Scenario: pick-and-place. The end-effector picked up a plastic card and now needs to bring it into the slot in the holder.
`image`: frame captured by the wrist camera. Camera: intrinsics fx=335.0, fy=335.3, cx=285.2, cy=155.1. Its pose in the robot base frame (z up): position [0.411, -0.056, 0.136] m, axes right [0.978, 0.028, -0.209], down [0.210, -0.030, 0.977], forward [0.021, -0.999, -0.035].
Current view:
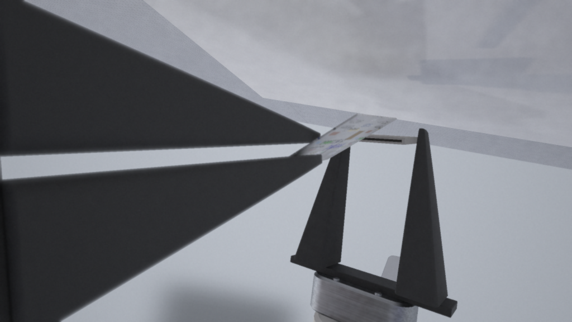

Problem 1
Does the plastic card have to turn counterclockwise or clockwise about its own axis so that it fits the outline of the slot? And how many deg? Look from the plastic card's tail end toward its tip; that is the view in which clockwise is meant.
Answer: Clockwise, 33 degrees
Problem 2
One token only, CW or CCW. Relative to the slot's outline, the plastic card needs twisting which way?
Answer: CW
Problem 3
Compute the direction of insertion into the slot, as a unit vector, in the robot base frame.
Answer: [0.59, -0.78, -0.21]
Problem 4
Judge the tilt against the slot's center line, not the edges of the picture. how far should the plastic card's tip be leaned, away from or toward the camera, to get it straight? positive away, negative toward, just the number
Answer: -9°
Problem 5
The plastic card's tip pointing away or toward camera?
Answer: away
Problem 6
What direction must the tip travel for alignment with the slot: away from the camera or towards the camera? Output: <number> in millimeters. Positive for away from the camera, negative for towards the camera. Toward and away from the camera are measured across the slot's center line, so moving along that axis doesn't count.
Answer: 4.4
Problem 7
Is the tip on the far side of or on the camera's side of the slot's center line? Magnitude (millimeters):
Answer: Camera's side, 4.4 mm
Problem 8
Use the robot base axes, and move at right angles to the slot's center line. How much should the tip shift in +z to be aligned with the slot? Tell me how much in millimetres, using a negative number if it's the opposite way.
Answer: 0.0
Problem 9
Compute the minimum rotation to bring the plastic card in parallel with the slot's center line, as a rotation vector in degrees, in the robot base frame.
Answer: [1, -1, 9]
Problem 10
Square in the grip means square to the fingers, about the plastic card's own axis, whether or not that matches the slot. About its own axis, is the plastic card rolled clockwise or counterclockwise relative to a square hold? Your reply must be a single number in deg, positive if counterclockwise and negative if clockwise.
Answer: 26
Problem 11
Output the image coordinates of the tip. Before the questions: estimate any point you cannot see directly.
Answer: (360, 139)
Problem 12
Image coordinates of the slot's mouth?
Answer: (363, 138)
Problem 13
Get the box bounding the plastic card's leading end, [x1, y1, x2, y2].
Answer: [328, 119, 395, 158]
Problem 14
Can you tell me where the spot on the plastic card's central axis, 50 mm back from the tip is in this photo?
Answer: (333, 143)
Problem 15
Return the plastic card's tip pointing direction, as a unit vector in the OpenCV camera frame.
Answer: [0.48, -0.08, 0.88]
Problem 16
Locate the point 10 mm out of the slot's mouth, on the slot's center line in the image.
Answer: (357, 138)
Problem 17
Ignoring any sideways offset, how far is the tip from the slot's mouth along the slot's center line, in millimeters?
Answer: 14.4 mm
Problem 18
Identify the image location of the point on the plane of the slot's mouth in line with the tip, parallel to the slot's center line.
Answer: (369, 139)
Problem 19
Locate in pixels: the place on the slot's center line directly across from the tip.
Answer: (354, 139)
